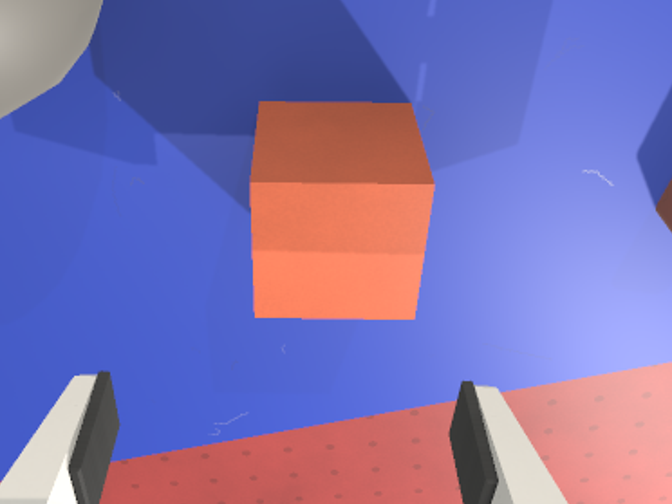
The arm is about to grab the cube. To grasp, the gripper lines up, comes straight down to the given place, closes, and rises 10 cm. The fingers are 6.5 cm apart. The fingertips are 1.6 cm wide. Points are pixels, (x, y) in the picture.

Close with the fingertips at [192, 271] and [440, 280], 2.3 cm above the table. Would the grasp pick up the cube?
Yes.
